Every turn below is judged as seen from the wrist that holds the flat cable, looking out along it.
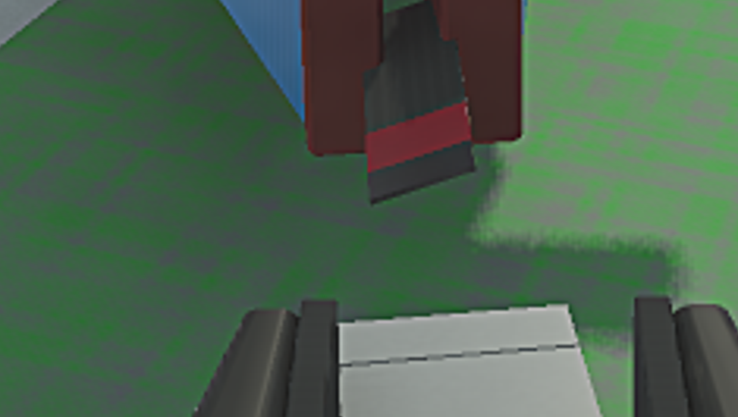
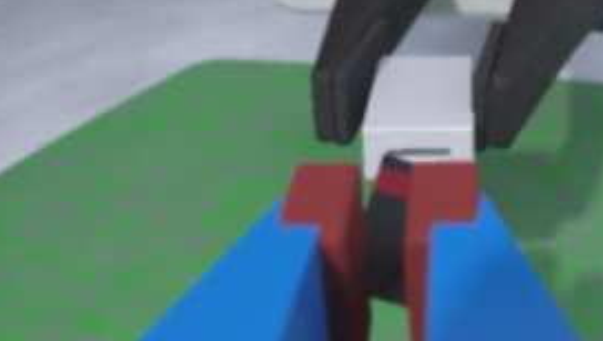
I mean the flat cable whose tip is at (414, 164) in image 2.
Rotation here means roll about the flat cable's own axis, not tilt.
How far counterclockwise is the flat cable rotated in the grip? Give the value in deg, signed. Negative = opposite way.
-18

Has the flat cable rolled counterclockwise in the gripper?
No
